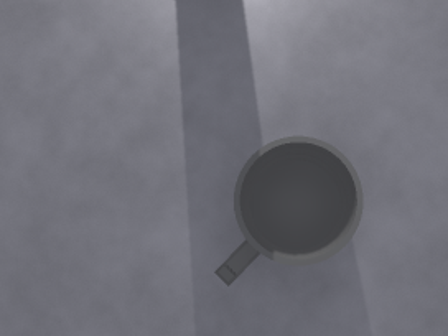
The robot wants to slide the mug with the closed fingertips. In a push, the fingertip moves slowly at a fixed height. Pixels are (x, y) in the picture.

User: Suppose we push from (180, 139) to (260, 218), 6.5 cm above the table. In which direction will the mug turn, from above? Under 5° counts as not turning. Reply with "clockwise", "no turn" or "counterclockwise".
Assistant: counterclockwise
